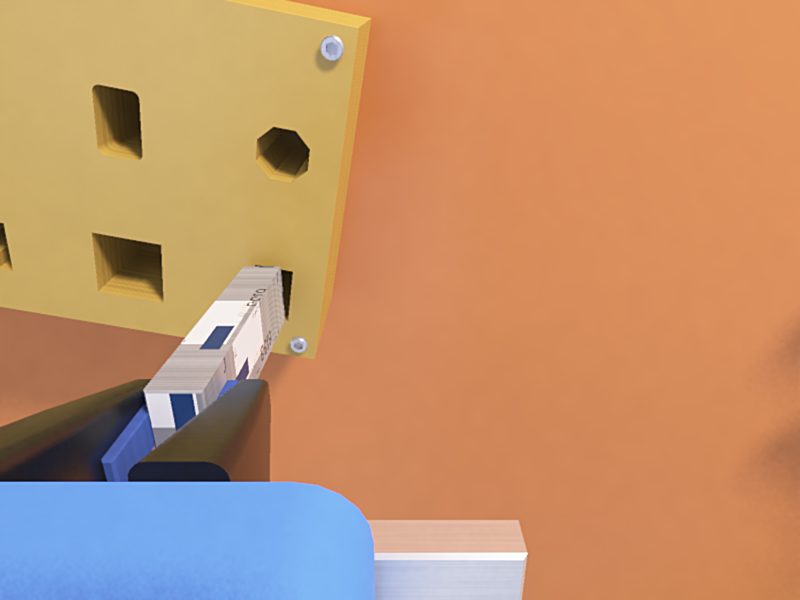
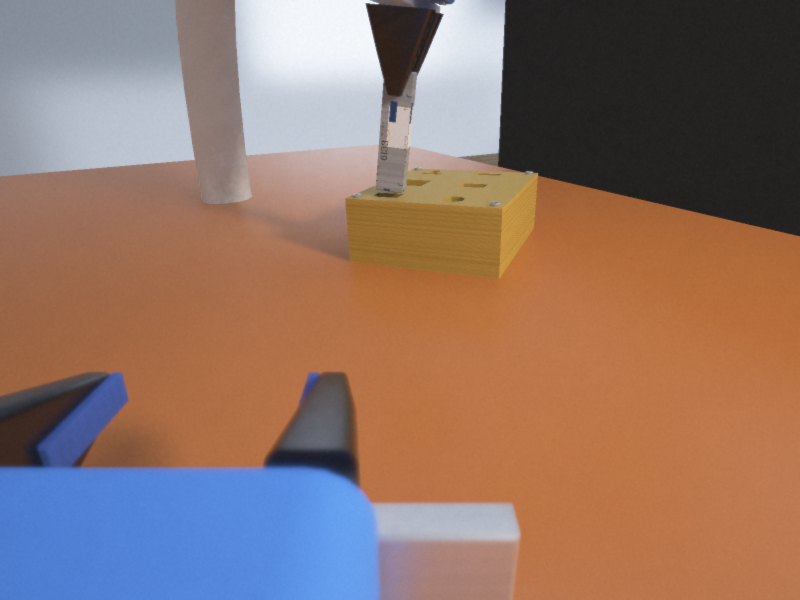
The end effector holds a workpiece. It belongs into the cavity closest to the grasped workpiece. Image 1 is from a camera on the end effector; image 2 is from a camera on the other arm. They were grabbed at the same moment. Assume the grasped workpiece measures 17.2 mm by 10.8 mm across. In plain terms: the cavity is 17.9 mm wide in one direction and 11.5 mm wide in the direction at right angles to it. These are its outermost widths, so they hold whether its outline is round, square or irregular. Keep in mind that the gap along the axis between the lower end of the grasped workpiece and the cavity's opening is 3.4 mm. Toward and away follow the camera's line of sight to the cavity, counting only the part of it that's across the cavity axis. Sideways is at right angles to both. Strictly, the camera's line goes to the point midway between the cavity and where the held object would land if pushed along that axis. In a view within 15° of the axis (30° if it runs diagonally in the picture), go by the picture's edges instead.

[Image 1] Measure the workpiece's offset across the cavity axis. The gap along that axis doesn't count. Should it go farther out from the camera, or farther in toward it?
Farther out from the camera, 1 mm.

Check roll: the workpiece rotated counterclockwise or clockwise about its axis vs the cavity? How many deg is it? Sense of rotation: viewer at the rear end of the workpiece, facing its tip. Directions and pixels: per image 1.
11° counterclockwise

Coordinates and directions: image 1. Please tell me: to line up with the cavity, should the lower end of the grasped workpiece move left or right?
Right

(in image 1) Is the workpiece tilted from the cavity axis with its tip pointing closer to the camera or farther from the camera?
Farther
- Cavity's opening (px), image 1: (272,293)
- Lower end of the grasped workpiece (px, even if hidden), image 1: (265,293)
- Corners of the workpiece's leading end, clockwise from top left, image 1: (245,267), (279,267), (283,317), (251,317)
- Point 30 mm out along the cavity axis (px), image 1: (245,350)
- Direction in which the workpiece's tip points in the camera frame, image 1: [0.00, -0.38, 0.92]
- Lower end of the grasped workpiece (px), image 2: (390,189)
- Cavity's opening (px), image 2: (387,195)
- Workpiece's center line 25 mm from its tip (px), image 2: (394,149)
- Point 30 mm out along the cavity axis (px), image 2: (385,146)
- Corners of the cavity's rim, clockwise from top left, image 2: (370,196), (378,192), (403,194), (396,197)
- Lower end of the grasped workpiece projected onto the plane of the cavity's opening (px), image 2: (391,194)
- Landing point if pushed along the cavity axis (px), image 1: (267,287)

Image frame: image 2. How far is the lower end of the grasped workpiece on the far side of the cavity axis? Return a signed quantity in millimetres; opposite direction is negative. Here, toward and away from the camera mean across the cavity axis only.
1

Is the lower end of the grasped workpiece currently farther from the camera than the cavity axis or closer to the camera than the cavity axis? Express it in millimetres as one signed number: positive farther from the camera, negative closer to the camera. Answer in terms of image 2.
1
